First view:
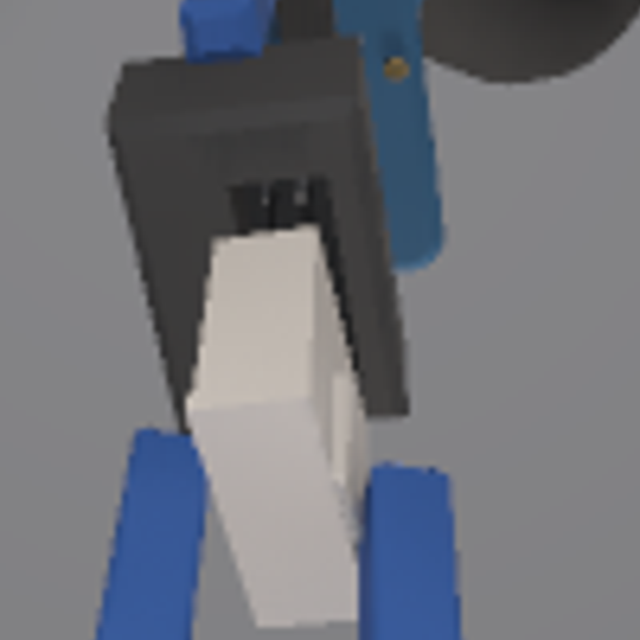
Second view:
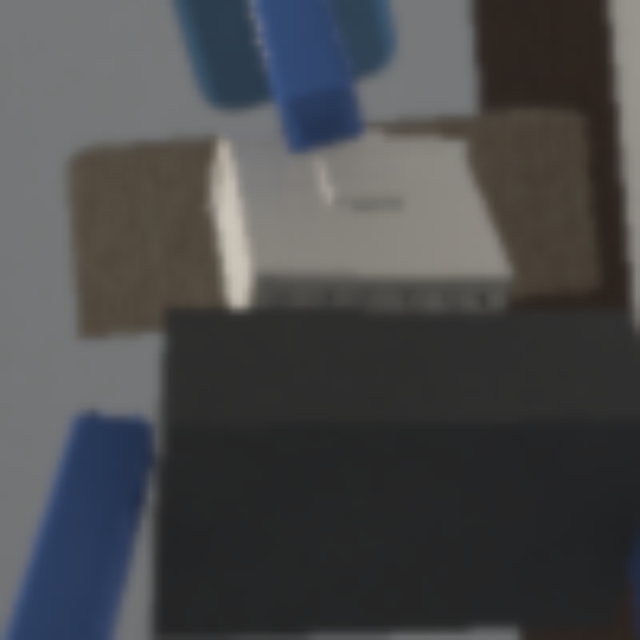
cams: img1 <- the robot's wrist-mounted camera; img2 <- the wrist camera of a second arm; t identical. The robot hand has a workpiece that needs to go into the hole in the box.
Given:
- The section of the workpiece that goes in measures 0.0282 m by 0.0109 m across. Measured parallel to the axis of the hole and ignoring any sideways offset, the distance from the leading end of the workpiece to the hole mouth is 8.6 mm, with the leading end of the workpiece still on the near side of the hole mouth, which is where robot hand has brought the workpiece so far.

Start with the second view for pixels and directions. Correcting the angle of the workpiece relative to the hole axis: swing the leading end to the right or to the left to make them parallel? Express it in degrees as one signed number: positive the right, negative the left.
-3

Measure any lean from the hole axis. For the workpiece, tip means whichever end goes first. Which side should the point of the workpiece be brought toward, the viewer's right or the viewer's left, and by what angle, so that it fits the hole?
The viewer's left, 3°

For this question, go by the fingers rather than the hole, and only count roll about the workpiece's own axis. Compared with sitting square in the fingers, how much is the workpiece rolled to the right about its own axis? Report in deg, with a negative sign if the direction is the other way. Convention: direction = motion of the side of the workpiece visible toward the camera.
+20
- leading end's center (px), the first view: (293, 332)
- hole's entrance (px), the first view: (296, 284)
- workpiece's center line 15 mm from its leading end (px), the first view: (287, 436)
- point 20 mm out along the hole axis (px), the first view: (289, 405)
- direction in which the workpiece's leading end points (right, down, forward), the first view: [0.07, -0.48, 0.87]
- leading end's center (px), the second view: (376, 316)
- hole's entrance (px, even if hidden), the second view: (387, 375)
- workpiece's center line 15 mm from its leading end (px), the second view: (351, 227)
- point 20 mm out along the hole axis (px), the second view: (363, 245)
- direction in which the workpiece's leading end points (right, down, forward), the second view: [0.19, 0.49, -0.85]
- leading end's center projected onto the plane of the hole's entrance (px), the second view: (387, 375)
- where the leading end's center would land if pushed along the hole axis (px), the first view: (296, 284)

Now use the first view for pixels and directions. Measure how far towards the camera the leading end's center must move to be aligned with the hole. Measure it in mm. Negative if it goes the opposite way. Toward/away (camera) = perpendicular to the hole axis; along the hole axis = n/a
0.0
